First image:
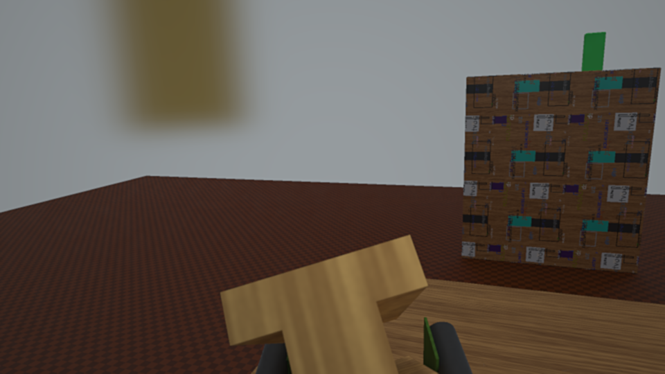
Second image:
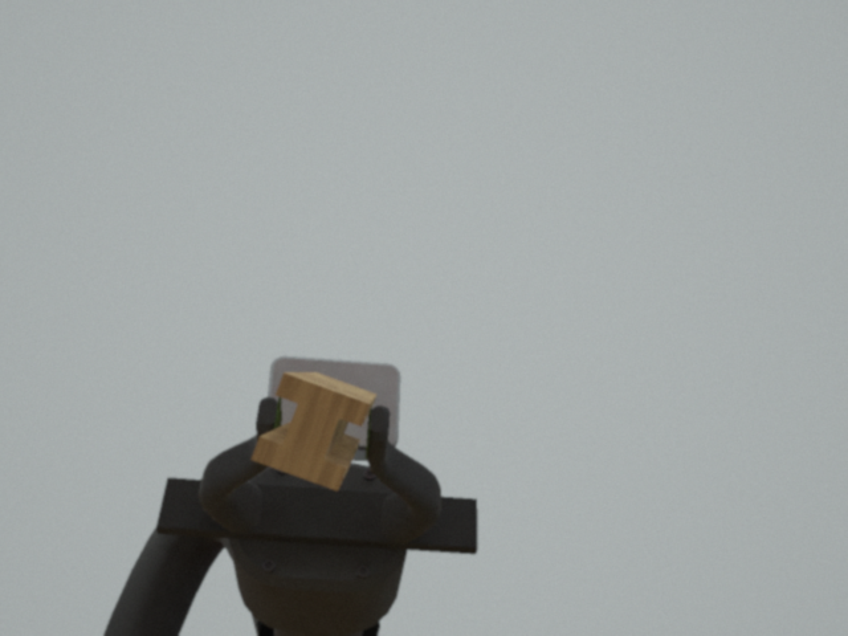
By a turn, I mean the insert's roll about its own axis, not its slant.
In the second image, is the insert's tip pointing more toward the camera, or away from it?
toward
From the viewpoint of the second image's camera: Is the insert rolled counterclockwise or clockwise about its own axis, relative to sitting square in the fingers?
clockwise
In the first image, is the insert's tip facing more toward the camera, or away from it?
away
